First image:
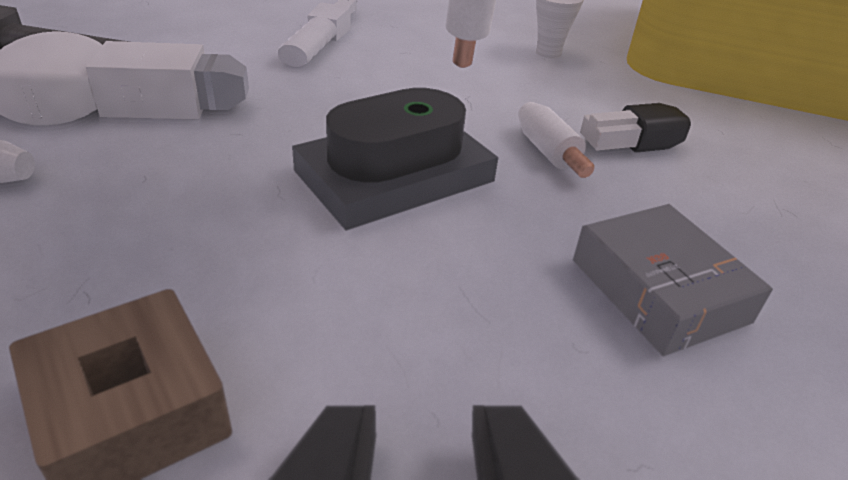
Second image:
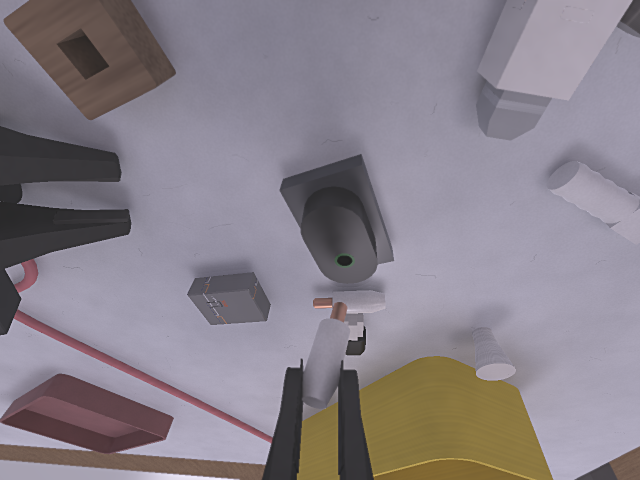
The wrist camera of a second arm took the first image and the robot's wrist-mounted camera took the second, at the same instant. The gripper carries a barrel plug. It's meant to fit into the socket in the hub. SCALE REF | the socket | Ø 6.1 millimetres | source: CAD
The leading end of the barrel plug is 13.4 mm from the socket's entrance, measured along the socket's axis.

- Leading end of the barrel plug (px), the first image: [461, 63]

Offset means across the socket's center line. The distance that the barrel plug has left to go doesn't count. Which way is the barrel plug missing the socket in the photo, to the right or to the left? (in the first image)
It's missing it to the right.

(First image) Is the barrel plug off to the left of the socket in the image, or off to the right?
It's off to the right.
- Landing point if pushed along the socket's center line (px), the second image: [341, 279]
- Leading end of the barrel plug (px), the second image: [341, 305]
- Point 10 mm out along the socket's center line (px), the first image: [420, 75]

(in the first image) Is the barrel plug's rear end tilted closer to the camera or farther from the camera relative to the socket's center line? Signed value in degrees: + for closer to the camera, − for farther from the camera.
+11

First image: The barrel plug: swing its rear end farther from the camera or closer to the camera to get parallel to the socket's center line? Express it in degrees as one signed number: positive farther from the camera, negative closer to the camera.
+11

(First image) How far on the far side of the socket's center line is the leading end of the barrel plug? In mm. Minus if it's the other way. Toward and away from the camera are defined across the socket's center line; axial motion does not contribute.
+2.3
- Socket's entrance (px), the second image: [344, 260]
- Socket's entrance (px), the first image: [418, 108]
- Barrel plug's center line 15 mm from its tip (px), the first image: [470, 13]
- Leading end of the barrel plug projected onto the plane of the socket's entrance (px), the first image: [457, 108]
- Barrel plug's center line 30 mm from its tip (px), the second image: [320, 377]

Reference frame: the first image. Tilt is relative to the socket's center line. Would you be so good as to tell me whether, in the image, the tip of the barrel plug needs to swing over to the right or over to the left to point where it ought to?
It needs to swing 2° over to the right.

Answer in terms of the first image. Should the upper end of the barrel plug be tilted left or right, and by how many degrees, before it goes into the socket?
Left, 2 degrees

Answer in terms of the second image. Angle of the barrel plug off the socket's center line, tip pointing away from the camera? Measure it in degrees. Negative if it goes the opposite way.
+1
